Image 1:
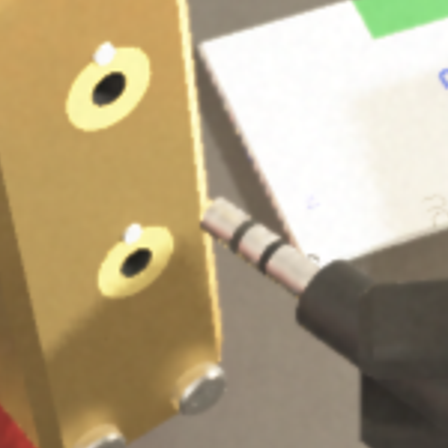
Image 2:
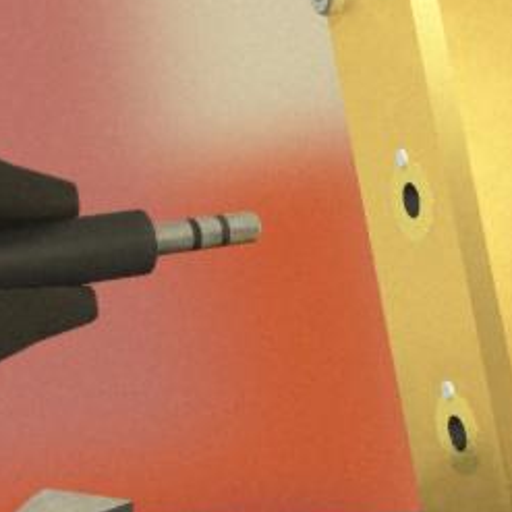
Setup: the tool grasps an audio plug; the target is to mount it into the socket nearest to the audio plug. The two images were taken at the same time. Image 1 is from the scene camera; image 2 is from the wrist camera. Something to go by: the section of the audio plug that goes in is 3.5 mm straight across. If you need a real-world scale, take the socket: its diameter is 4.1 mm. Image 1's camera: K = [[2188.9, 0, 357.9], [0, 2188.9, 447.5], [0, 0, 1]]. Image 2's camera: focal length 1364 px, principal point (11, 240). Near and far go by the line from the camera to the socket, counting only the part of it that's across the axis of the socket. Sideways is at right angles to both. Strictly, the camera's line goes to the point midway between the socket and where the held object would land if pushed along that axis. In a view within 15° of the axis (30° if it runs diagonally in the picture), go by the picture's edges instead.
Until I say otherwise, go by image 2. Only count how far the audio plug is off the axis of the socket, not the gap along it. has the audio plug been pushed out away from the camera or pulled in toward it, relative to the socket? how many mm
pushed out away from the camera, 1.2 mm
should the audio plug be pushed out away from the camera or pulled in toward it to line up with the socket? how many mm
pulled in toward the camera, 1.2 mm
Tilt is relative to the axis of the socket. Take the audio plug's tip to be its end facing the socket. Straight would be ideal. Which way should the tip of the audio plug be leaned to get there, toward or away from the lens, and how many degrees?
Toward the lens, 10°
